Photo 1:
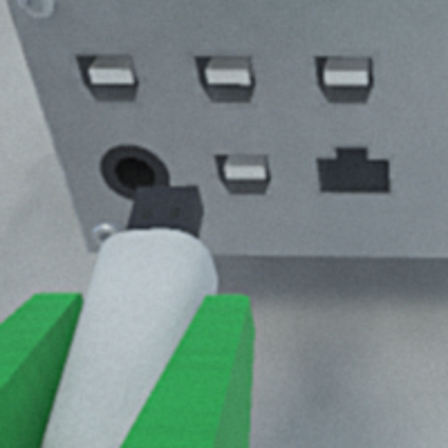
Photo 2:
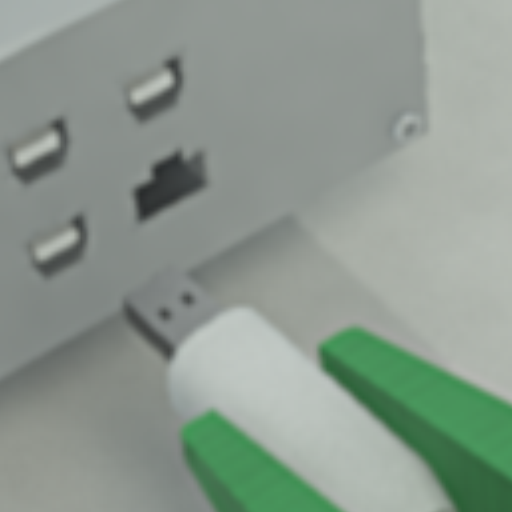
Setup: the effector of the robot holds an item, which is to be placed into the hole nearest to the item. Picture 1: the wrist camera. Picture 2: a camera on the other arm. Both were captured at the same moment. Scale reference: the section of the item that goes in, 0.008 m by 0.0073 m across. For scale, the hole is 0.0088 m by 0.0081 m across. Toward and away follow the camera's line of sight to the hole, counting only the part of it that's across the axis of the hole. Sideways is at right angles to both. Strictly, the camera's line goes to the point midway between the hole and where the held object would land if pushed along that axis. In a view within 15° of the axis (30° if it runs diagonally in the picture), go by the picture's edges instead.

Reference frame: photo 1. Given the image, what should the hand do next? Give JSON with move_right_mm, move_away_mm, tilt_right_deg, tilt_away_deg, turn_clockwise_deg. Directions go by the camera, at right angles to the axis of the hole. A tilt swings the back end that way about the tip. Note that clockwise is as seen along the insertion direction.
{"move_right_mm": 0.4, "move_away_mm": -3.4, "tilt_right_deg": -6, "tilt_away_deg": -1, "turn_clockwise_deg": 0}
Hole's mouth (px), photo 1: [227, 79]
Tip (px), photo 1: [173, 206]
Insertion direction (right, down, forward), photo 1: [0.04, -0.67, 0.74]
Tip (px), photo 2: [150, 299]
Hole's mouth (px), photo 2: [40, 153]
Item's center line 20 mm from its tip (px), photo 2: [255, 397]
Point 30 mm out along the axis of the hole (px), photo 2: [165, 282]
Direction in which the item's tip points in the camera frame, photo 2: [-0.61, -0.49, 0.62]
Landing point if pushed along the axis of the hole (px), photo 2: [31, 175]
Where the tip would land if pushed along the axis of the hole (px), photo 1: [217, 95]
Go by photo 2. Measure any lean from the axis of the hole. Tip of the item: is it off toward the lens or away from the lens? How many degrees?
Toward the lens, 5°
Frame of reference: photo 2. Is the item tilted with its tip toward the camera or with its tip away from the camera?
It's tilted 5° with its tip toward the camera.
